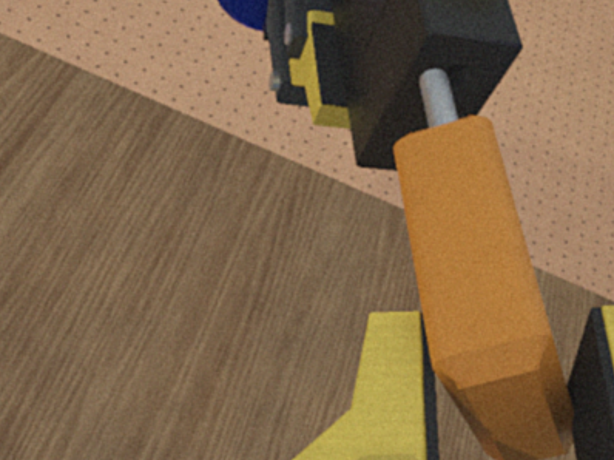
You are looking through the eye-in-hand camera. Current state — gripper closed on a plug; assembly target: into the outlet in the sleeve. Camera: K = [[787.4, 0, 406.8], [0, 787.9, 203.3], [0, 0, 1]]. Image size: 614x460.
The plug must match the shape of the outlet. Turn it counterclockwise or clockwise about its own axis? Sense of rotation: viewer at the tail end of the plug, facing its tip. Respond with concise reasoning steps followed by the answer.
Across its tip, its midline runs from [434, 119] to [458, 112]
Matched to the outlet, that would run from [434, 114] to [458, 117]
So it's rolled about 36° counterclockwise
So: clockwise
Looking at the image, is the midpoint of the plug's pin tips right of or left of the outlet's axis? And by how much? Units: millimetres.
1.9 mm right
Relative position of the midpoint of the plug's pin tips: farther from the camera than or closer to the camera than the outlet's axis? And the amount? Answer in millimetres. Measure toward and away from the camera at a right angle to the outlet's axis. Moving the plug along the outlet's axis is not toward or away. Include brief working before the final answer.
Tip at [446, 116], outlet at [433, 112]
Gap along the axis ≈ 3.8 mm
Pushed straight in, it lands at [442, 98]
Its miss has a component of 11.5 px closer to the camera
Scale that way ≈ 3.67 px/mm
Offset = 11.5 / 3.67 = 3.1 mm
So: 3.1 mm closer
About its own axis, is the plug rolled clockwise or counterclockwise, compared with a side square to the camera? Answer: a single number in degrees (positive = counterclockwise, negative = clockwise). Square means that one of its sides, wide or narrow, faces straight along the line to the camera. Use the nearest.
4
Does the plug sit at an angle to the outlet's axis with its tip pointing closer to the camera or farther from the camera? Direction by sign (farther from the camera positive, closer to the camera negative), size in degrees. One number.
5
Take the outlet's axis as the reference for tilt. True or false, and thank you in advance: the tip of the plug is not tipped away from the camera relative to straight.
False
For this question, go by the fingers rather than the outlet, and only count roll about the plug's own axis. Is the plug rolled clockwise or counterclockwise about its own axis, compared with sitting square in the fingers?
counterclockwise
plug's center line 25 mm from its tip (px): [476, 242]
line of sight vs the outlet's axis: 53°
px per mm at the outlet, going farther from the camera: 3.6
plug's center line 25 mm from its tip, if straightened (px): [477, 249]
